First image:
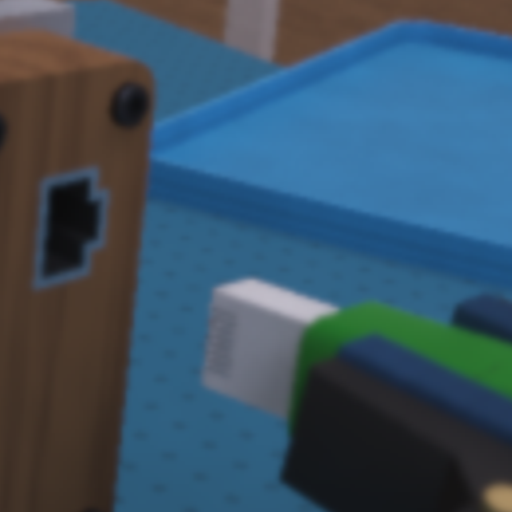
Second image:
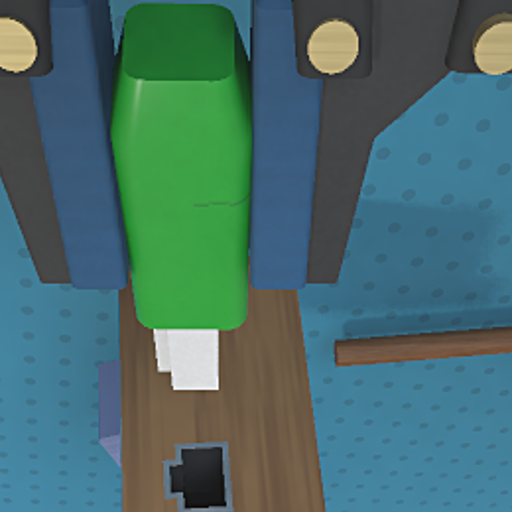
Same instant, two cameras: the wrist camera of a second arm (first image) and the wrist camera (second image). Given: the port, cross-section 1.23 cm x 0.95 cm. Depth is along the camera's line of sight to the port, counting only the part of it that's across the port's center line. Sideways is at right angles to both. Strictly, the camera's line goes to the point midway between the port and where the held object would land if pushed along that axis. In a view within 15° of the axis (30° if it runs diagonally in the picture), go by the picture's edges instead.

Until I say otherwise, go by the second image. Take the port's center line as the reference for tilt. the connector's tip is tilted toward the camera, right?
no
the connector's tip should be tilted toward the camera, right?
yes
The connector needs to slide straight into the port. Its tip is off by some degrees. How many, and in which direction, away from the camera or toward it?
2 degrees, away from the camera.
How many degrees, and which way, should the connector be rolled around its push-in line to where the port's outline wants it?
3° counterclockwise.
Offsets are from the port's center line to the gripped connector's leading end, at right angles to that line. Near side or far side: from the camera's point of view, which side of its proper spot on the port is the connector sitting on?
Far side
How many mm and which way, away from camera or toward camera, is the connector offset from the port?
4 mm away from the camera.
